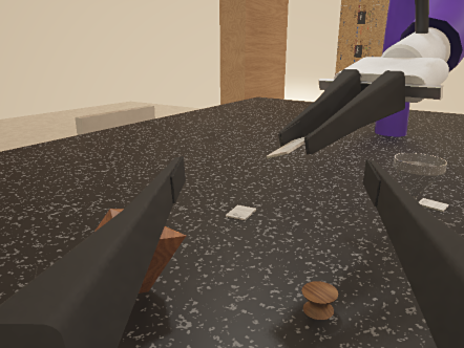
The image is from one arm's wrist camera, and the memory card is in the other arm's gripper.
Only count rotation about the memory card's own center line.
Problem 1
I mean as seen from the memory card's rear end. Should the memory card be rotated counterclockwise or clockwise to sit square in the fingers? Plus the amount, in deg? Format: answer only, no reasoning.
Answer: counterclockwise, 21°

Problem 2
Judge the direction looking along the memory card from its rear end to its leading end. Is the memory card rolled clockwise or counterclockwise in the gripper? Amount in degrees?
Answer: clockwise, 21°
